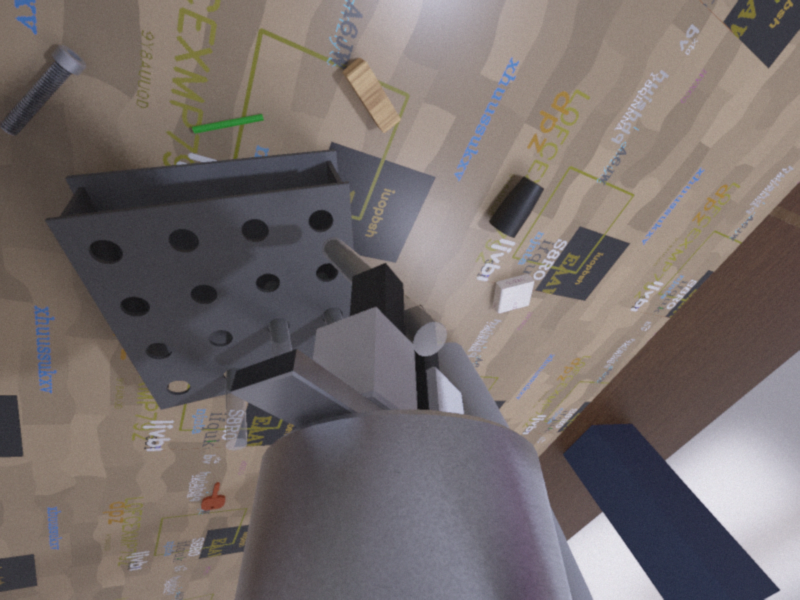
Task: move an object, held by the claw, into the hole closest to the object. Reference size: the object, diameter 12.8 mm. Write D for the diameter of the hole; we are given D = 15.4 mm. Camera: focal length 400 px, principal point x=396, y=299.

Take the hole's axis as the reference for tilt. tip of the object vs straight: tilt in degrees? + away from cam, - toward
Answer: +11.5°

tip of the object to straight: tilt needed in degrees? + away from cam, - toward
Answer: -11.5°

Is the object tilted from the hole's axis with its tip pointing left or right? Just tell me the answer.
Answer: Left

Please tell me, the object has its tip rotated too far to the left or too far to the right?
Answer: Too far to the left.
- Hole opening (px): x=321, y=221
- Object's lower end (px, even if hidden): x=332, y=248
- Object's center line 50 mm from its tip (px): x=365, y=278
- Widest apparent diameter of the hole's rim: 25 px
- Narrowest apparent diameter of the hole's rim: 22 px
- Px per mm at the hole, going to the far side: 1.5
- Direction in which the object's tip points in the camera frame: [-0.43, -0.38, 0.82]
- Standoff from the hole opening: 33.1 mm
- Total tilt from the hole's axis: 15.3 degrees
